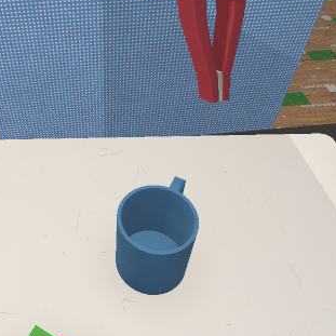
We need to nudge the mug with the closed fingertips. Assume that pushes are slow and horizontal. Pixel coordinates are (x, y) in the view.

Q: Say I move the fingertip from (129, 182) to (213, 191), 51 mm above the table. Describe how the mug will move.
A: It slides, and turns clockwise by about 30° (seen from above).
